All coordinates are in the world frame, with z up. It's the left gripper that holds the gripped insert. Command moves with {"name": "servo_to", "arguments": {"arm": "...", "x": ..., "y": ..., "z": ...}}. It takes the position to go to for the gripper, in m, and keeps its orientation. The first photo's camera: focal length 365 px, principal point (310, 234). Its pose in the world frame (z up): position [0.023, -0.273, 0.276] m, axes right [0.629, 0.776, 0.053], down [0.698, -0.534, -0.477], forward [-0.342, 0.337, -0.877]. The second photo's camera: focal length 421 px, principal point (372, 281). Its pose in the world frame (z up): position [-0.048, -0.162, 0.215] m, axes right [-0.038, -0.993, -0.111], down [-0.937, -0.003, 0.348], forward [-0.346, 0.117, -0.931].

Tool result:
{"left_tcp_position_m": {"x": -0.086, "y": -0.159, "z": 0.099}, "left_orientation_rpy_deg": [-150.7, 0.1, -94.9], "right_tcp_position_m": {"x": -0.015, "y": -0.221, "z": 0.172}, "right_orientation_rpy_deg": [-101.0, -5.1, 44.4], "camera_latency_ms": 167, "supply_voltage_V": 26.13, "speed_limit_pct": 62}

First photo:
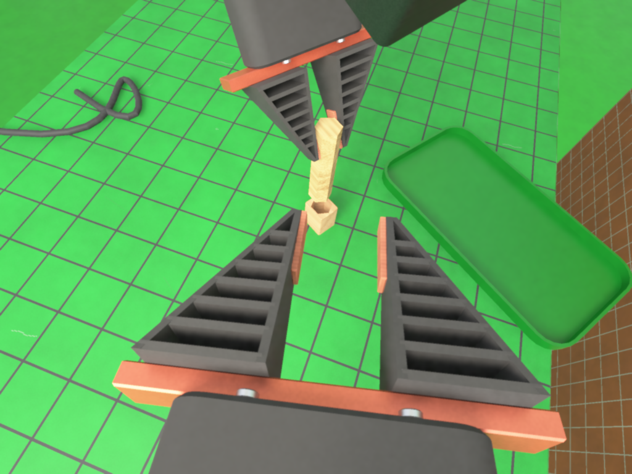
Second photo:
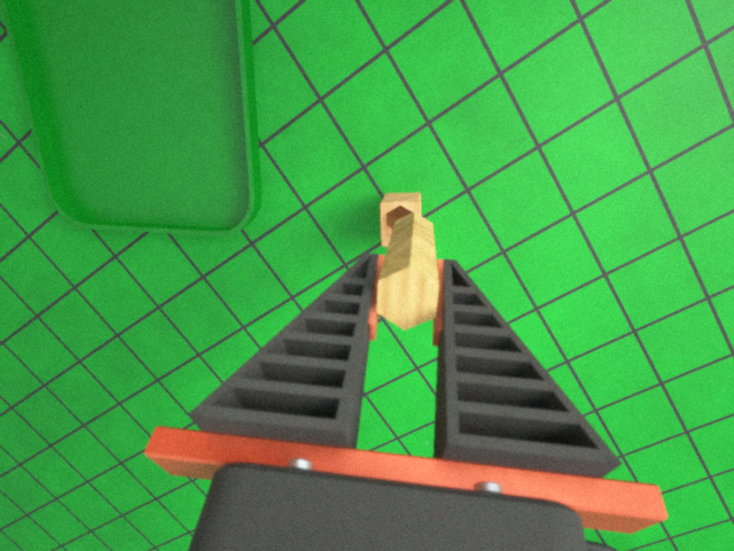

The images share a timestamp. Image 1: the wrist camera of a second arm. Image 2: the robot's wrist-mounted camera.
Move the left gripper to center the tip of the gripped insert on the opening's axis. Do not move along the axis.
{"name": "servo_to", "arguments": {"arm": "left", "x": -0.088, "y": -0.153, "z": 0.099}}

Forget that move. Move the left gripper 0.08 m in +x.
{"name": "servo_to", "arguments": {"arm": "left", "x": -0.006, "y": -0.159, "z": 0.099}}
